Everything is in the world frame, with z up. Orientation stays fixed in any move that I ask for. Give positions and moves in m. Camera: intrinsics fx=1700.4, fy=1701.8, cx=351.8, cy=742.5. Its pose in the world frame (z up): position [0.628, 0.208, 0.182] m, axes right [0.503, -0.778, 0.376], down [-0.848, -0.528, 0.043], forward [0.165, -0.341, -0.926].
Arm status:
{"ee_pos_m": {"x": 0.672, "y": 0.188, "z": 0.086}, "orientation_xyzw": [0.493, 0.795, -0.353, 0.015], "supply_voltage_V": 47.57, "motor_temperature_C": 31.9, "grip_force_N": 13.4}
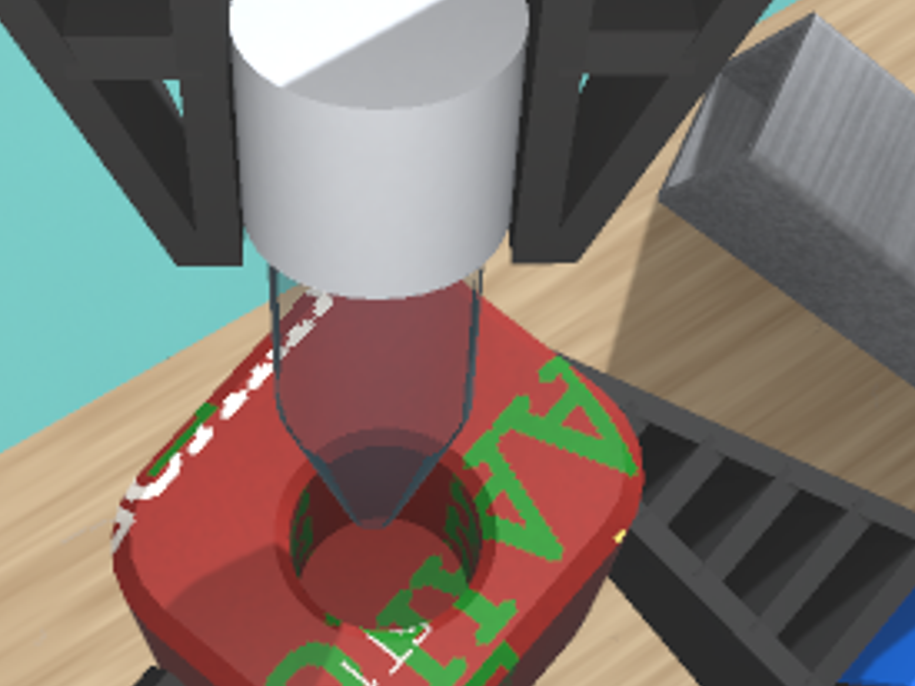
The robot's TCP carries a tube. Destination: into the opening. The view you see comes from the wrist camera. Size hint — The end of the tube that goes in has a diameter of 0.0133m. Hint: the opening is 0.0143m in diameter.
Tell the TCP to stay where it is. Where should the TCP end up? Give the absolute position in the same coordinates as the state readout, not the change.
{"x": 0.672, "y": 0.188, "z": 0.086}
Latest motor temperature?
31.9 C
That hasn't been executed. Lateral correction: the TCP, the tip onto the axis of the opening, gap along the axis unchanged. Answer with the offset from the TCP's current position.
{"x": -0.001, "y": -0.001, "z": 0.001}
